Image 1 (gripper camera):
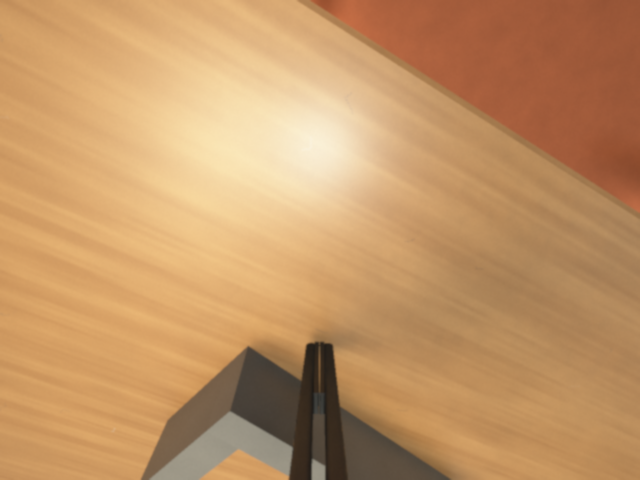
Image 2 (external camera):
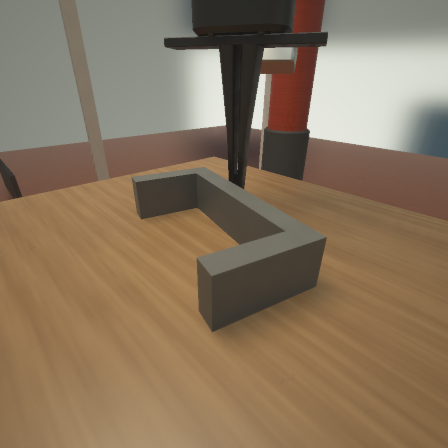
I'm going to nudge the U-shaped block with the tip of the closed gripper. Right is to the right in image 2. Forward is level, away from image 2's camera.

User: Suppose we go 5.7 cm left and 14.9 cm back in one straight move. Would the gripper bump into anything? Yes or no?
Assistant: Yes
